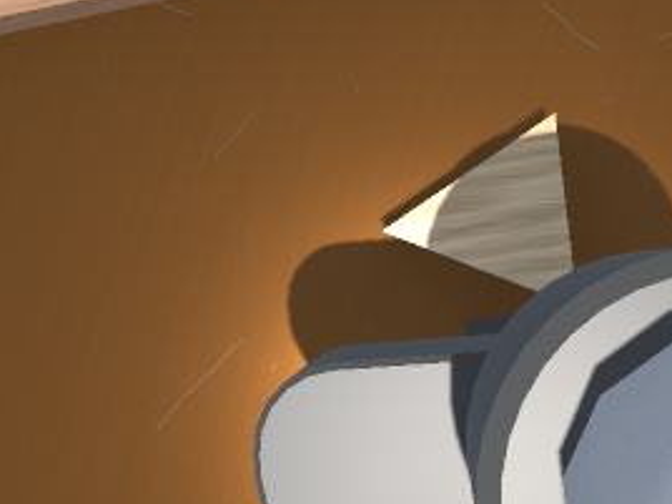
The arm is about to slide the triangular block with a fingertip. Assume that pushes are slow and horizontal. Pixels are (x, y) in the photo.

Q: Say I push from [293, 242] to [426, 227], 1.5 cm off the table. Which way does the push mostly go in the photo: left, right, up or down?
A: right

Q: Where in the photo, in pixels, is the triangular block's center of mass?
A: [502, 218]

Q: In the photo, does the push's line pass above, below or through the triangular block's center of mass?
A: Through it

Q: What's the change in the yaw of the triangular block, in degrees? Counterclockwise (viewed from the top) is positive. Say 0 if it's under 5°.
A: 0
